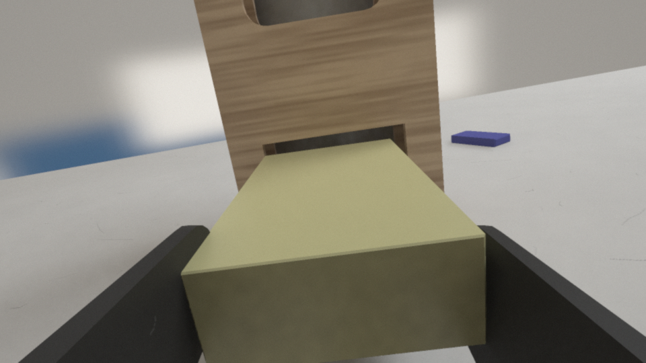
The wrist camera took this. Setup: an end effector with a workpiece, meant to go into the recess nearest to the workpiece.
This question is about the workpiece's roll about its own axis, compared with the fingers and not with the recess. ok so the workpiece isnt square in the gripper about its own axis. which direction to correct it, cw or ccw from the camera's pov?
cw
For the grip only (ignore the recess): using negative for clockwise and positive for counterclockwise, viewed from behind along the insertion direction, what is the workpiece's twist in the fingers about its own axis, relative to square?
8°
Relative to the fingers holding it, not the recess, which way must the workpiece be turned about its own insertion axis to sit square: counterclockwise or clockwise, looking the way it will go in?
Clockwise
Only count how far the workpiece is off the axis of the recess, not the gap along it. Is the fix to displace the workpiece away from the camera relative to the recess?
No
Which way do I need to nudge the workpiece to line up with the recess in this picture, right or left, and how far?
Right, 2.6 mm
